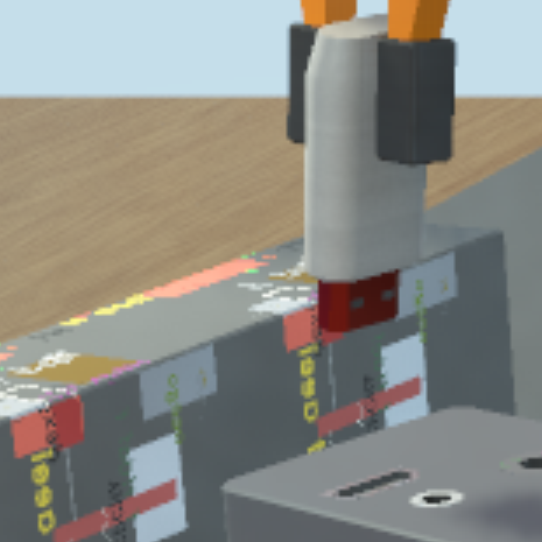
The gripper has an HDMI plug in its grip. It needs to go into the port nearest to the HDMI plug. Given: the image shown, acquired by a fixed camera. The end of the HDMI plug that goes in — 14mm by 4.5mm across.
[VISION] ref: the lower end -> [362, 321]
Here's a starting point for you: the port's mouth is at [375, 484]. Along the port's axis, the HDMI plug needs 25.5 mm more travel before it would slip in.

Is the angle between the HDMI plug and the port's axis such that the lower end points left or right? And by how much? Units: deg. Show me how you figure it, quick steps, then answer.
Lower end at [362, 321]
30 mm back along its center line: [367, 127]
If it were straight, that would be at [345, 123]
The difference has a component of 20.7 px right
At about 6.82 px/mm, that's 20.7 / 6.82 = 3.0 mm
Its top leans asin(3.0 / 30) = 6° that way, so its lower end points left
Answer: left, 6 degrees
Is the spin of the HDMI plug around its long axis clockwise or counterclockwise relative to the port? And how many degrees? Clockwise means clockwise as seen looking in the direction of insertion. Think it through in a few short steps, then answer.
Across its lower end, its midline runs from [327, 332] to [396, 312]
Matched to the port, that would run from [327, 332] to [396, 311]
So it's rolled about 1° clockwise
Answer: clockwise, 1 degree
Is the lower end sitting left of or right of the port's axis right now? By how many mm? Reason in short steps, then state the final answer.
Lower end at [362, 321], port at [375, 484]
Gap along the axis ≈ 25.5 mm
Pushed straight in, it lands at [375, 484]
Its miss has a component of 0.0 px right
Scale that way ≈ 6.54 px/mm
Offset = 0.0 / 6.54 = 0.0 mm
Answer: 0.0 mm
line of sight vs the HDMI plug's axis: 70 degrees
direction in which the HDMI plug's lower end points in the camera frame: [-0.01, 0.89, 0.46]
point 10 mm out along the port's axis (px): [370, 421]
